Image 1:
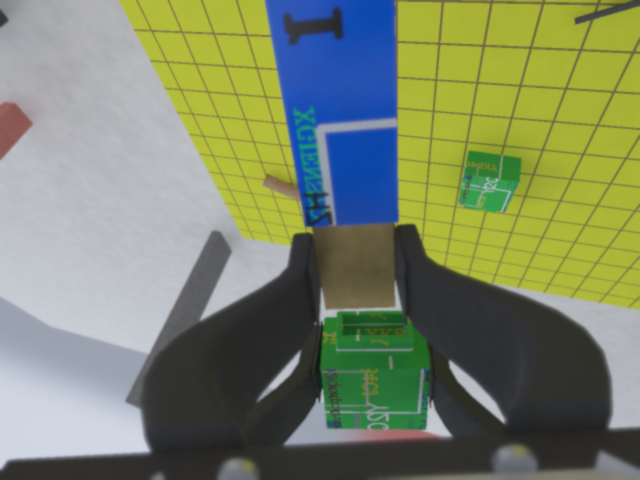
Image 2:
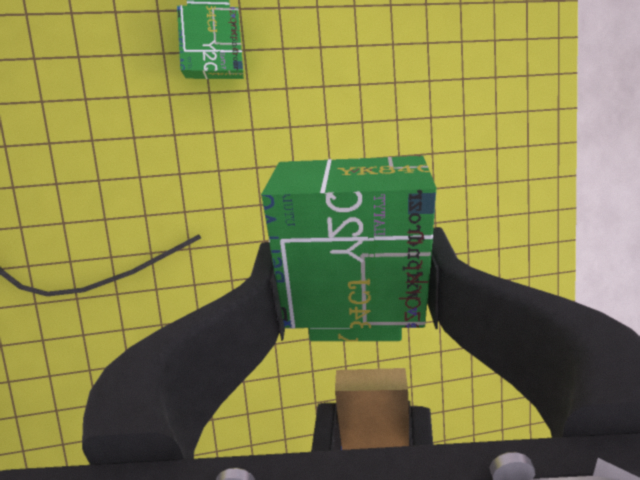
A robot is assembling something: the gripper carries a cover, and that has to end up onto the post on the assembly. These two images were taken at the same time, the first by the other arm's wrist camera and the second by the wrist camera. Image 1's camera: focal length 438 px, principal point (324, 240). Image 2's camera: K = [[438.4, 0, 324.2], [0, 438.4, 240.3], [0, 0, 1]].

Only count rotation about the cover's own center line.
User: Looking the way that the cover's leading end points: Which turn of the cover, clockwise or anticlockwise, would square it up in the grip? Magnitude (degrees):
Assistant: anticlockwise, 4 degrees

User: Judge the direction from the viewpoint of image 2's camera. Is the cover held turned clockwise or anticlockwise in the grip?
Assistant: clockwise
